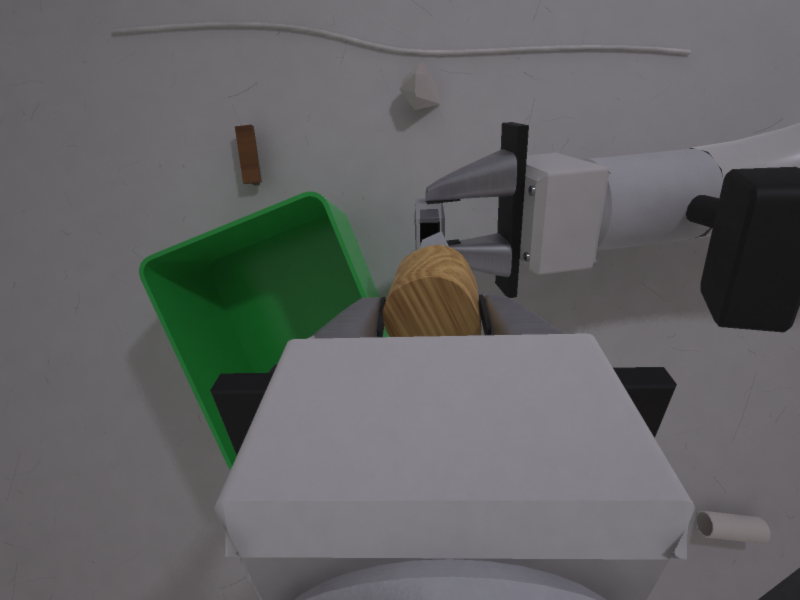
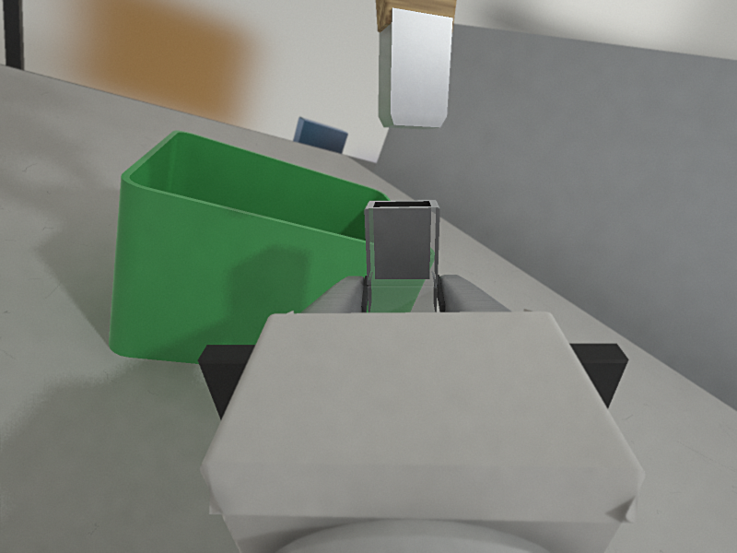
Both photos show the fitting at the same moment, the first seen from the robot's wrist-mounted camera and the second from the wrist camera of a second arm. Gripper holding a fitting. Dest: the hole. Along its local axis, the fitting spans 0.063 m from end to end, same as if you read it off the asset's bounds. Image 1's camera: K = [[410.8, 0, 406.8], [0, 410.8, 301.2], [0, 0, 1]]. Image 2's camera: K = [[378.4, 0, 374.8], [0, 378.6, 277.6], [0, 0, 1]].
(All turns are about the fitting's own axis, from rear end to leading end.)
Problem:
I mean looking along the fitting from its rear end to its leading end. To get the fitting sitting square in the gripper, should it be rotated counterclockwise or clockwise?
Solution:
clockwise
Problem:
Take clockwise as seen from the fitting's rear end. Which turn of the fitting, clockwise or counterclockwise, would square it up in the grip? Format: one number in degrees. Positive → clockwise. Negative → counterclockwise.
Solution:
25
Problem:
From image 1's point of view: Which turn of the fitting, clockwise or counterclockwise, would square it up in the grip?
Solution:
clockwise
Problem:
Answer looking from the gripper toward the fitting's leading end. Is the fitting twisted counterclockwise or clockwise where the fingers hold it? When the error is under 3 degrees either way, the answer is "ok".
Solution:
counterclockwise
